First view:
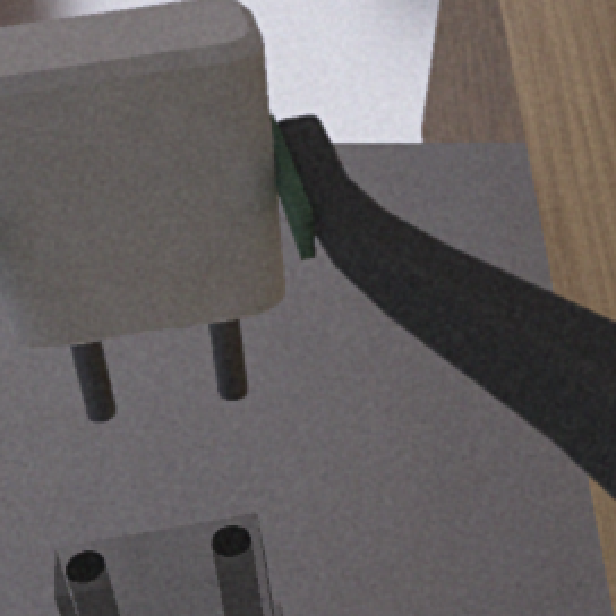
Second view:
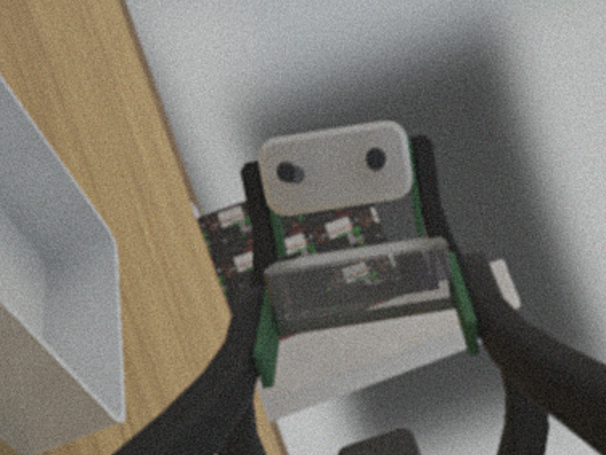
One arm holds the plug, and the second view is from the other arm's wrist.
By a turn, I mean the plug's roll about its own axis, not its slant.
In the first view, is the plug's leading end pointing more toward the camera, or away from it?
Away
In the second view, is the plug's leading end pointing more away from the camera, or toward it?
Toward
